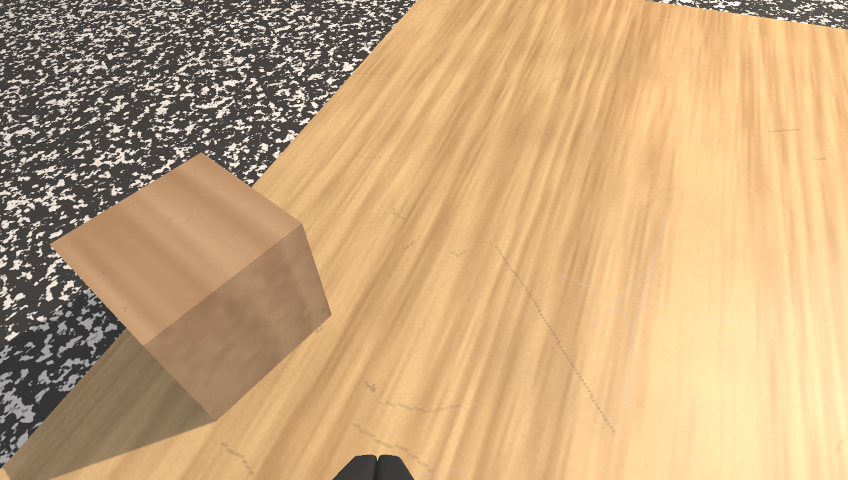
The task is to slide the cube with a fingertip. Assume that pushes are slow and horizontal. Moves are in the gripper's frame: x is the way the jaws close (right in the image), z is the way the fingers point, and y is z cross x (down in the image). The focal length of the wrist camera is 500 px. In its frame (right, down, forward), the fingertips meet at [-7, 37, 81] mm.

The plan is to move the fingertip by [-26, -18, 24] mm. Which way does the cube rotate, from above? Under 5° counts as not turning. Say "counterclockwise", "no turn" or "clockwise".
counterclockwise
